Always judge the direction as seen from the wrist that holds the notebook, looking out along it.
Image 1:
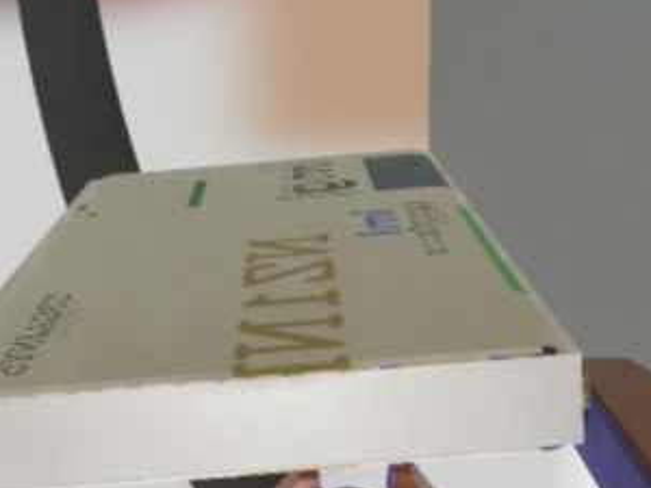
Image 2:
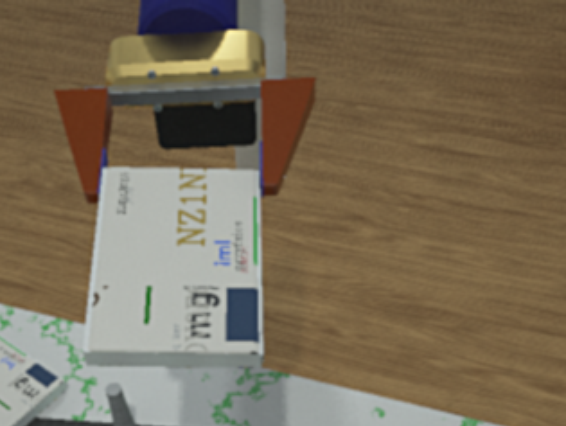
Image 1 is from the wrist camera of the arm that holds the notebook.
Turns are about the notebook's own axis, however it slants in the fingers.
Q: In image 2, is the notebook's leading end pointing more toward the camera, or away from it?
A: Toward
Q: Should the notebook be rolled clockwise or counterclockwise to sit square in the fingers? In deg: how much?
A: 5° clockwise
